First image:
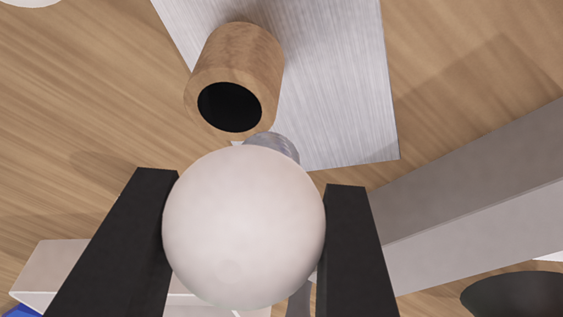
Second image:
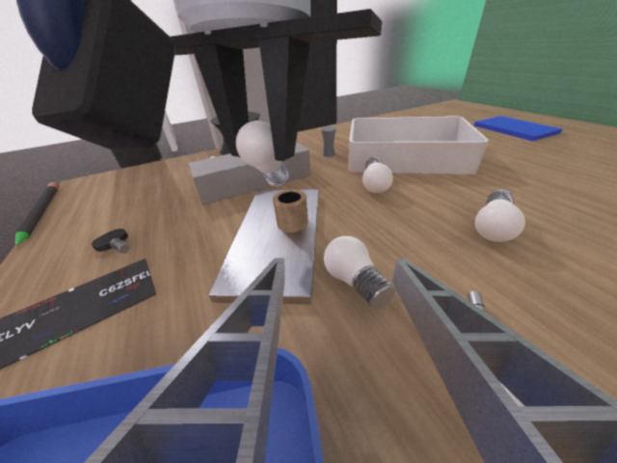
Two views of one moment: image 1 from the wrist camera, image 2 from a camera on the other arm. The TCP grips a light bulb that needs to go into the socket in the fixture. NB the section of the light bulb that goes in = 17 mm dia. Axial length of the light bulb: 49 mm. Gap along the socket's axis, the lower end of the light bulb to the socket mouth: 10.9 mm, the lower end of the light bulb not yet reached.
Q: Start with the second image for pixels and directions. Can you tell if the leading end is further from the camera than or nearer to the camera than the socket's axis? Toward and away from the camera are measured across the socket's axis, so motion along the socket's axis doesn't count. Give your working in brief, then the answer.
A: The second image: leading end at (278, 177), socket at (289, 197)
The first image: leading end at (268, 161), socket at (229, 108)
Let g be the gap along the axis, d the offset away from the second image's camera, and s the offset to the right in the second image
s ≈ -6.3 mm
In the second image it looks 15.5 mm out along the axis: 0.87 g + 0.49 d + 0.01 s = 15.5
In the first image it looks 13.4 mm across the axis (right is positive): 0.75 d - 0.67 s = 13.4
Solving: g = 11.0 mm, d = 12.2 mm
Answer: Further
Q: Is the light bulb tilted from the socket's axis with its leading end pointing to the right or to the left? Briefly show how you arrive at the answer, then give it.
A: Leading end at (278, 177)
30 mm back along its center line: (262, 150)
If it were straight, that would be at (272, 136)
The difference has a component of 11.3 px to the left
At about 1.52 px/mm, that's 11.3 / 1.52 = 7.4 mm
Its rear end leans asin(7.4 / 30) = 14° that way, so its leading end points to the right
Answer: Right
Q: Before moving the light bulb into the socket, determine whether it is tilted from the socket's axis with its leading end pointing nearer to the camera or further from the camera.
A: Further
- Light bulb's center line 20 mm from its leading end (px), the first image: (257, 191)
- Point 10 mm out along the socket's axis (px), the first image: (221, 134)
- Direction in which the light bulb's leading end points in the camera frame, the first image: [0.09, -0.31, 0.95]
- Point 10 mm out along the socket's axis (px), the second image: (287, 185)
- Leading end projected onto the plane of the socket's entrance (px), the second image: (280, 190)
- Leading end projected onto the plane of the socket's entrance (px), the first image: (273, 132)
